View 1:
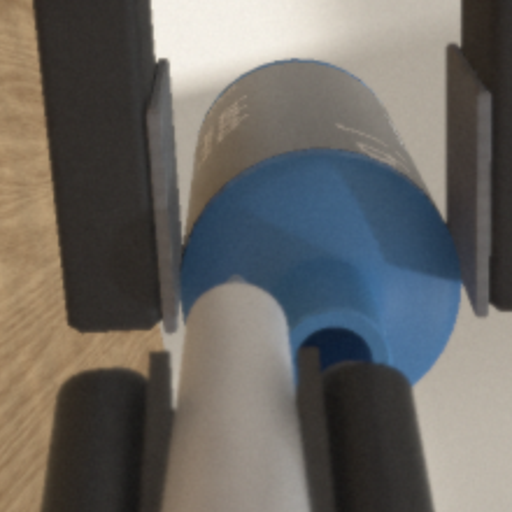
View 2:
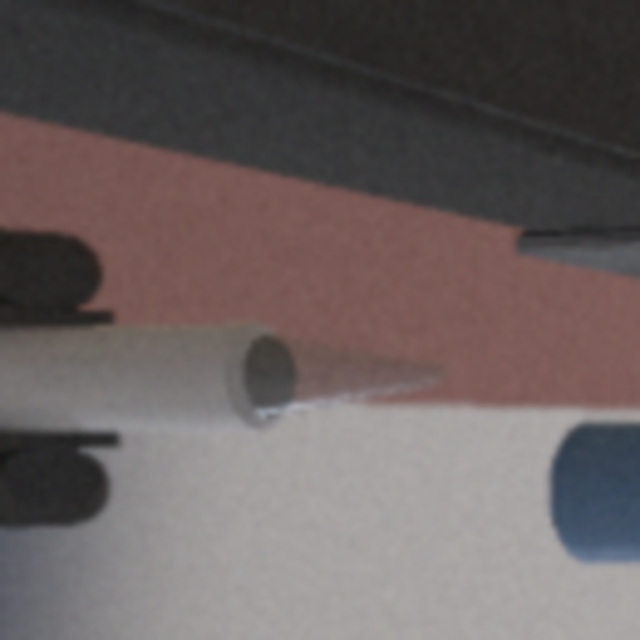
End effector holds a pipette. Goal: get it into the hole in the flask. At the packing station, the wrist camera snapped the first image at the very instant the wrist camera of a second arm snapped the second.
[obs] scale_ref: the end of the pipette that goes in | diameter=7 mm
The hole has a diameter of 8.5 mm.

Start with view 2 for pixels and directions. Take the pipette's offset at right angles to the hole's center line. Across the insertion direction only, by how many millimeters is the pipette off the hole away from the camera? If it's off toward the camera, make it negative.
-12 mm

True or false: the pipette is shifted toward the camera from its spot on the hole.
True

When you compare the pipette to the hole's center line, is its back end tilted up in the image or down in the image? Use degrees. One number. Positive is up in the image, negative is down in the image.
0

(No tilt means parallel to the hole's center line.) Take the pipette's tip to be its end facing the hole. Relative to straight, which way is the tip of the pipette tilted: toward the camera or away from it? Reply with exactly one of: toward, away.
away
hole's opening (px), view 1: (333, 363)
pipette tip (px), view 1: (236, 281)
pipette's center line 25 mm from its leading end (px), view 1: (236, 364)
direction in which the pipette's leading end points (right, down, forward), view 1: [-0.01, -0.19, 0.98]
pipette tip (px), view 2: (443, 373)
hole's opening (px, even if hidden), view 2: (584, 492)
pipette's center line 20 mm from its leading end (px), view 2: (223, 377)
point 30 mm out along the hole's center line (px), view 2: (289, 492)
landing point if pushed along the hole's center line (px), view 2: (506, 372)
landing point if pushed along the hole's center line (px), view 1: (236, 262)

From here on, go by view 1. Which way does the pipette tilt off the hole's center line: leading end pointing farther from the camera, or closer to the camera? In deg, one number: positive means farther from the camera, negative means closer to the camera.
4

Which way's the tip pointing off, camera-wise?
Away from the camera.
